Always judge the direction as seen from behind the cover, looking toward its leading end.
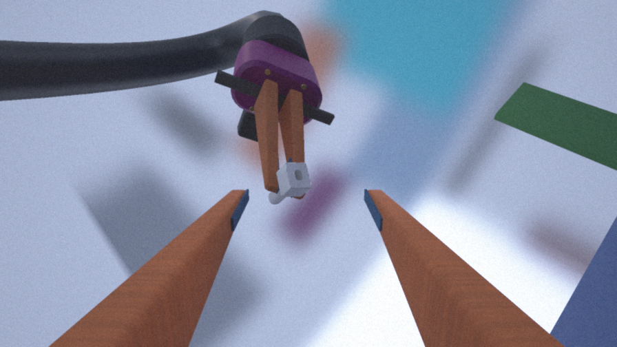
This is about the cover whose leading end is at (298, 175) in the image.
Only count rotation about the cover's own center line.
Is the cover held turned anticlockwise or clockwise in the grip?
clockwise

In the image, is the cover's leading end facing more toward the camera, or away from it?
toward

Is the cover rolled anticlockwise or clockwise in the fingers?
clockwise
